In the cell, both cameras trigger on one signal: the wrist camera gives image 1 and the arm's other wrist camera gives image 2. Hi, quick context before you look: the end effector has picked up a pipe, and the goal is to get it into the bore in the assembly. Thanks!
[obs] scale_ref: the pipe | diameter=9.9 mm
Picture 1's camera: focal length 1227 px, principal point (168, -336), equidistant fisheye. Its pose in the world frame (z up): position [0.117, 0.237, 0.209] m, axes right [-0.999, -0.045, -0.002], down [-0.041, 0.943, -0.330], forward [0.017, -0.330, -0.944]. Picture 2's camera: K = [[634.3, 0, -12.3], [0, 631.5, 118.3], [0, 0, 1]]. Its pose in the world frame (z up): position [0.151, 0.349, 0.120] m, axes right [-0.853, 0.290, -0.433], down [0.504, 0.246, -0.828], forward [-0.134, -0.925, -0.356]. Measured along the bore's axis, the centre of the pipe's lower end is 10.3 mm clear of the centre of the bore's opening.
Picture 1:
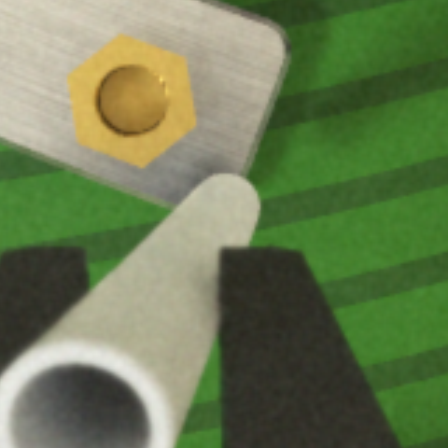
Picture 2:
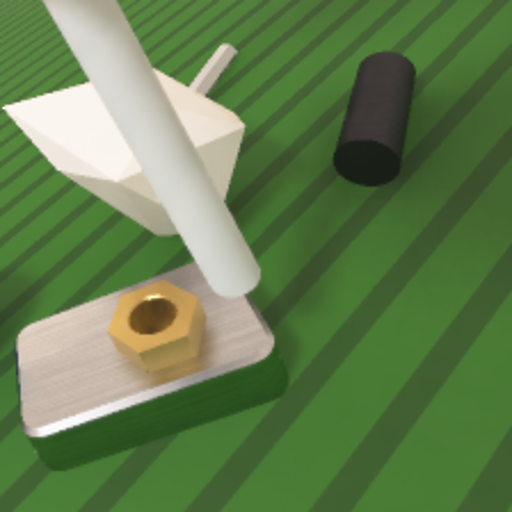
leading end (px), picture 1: (225, 206)
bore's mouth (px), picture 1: (131, 100)
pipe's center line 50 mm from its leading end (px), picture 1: (193, 257)
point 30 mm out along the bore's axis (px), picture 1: (124, 105)
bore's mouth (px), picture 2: (151, 314)
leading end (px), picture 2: (234, 277)
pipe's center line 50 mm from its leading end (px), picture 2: (121, 75)
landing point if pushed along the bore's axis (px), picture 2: (249, 314)
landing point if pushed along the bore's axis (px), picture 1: (222, 200)
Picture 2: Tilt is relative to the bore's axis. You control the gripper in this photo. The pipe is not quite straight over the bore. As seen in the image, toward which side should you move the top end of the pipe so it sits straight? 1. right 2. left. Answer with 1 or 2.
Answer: 1
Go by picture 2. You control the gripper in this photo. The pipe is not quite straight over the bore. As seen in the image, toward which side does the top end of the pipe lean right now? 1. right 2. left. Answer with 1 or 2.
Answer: 2
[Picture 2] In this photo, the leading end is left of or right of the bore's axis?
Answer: right
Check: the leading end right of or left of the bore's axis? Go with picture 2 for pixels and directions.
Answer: right
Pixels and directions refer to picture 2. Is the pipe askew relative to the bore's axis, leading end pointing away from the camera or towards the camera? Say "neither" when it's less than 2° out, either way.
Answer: away
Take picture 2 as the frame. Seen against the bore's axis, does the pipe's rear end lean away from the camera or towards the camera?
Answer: towards
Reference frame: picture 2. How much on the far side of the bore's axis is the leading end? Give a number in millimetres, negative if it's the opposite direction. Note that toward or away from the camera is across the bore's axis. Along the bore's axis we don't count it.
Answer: -9
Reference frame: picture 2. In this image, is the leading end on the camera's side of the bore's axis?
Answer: yes
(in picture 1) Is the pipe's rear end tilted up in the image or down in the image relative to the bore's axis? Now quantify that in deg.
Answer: 0°
